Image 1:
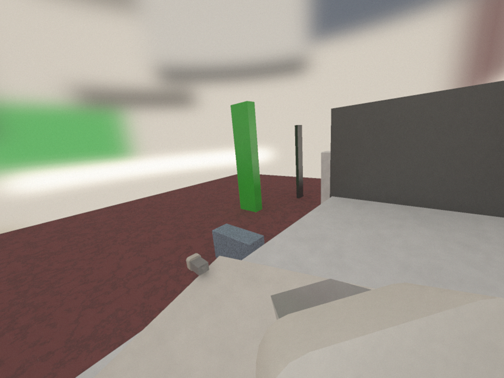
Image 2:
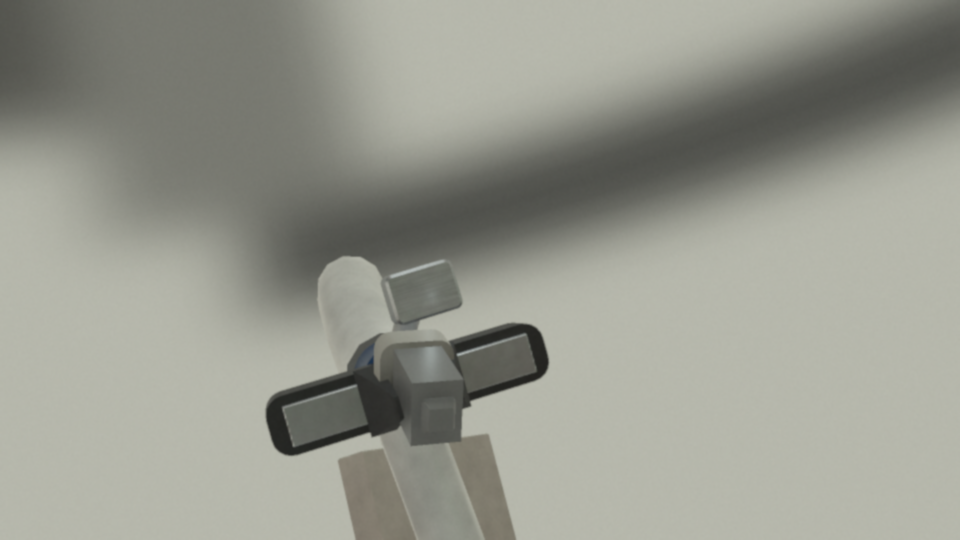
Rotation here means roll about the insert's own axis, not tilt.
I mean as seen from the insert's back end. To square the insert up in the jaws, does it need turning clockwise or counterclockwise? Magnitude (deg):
14 deg clockwise
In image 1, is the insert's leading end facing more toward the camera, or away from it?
Away
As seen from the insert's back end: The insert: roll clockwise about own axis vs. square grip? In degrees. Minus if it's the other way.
-14
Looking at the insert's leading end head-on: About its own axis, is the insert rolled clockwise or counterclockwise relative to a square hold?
Clockwise
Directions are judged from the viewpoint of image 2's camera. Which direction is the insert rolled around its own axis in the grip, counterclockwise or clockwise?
Clockwise
